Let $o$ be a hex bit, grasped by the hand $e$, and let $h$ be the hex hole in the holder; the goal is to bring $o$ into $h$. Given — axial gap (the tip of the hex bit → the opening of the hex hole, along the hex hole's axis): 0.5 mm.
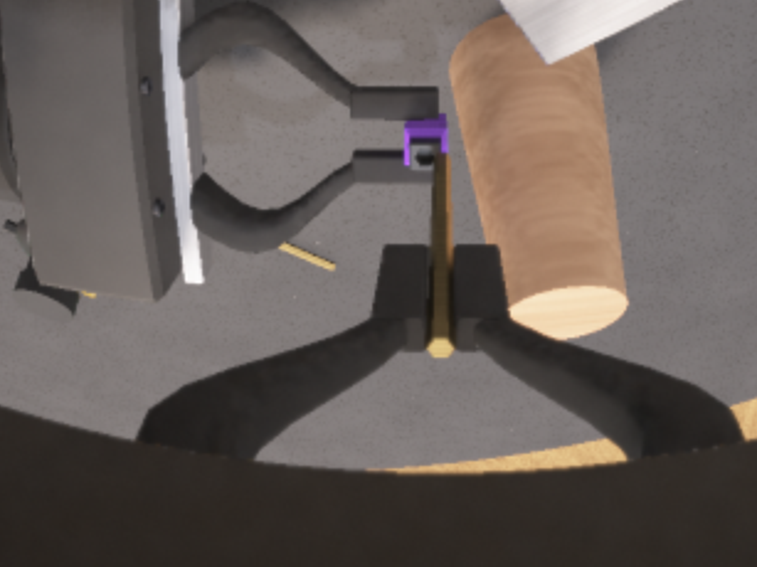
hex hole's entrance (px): (425, 157)
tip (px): (441, 158)
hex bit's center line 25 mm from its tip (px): (441, 197)
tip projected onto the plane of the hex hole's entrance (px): (441, 157)
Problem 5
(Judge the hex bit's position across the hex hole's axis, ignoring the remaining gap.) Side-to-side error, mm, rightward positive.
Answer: 4.2 mm
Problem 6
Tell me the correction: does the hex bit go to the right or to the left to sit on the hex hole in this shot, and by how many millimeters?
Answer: To the left, 4.2 millimeters
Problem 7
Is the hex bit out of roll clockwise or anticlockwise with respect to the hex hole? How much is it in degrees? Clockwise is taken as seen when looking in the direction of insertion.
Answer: Unclear from this view: somewhere between 5 degrees clockwise and 31 degrees anticlockwise. I'd look again from closer, or from another side.
